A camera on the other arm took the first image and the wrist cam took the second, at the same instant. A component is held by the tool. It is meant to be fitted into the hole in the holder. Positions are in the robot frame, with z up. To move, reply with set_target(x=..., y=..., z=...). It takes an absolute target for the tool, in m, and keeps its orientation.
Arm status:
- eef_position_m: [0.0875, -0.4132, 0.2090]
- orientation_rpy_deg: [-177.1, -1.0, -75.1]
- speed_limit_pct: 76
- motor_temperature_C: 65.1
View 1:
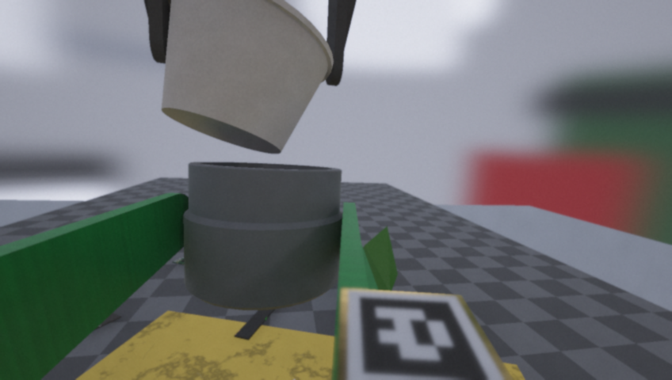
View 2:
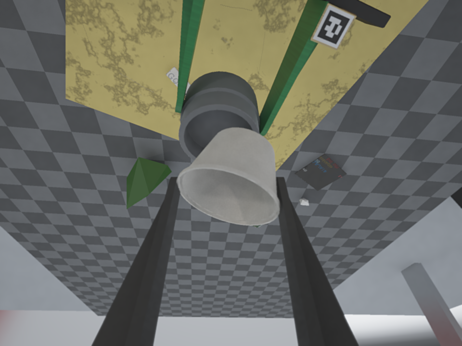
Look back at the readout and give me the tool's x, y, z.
[0.0875, -0.4132, 0.2090]
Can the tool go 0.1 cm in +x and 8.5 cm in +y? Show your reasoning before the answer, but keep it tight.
Now at [0.0875, -0.4132, 0.2090]
Move by [0.0010, 0.0850, 0.0000]
x: 0.0875 + 0.0010 = 0.0885
y: -0.4132 + 0.0850 = -0.3282
z: 0.2090 + 0.0000 = 0.2090
Answer: set_target(x=0.0885, y=-0.3282, z=0.2090)
